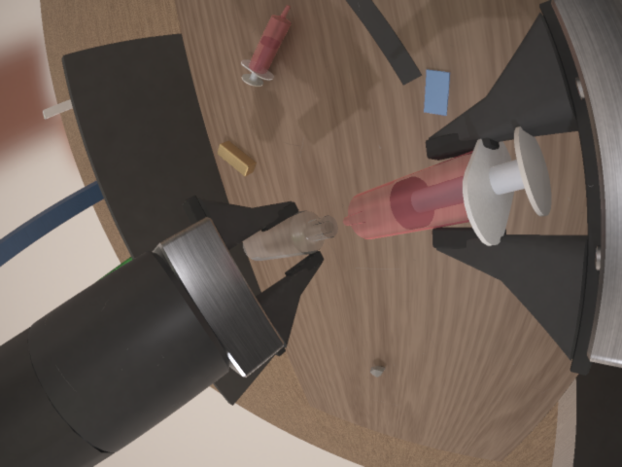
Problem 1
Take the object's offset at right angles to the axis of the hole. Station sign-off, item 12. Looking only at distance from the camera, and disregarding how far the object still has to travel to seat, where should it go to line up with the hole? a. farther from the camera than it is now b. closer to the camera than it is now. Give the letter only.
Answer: a

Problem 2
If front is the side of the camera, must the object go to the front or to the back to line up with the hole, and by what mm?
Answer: To the back, 4.1 mm.

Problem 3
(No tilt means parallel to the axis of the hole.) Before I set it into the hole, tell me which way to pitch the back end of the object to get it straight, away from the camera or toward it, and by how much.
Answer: Away from the camera by 7°

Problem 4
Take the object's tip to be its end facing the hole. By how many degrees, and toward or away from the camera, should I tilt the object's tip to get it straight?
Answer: 7 degrees, toward the camera.
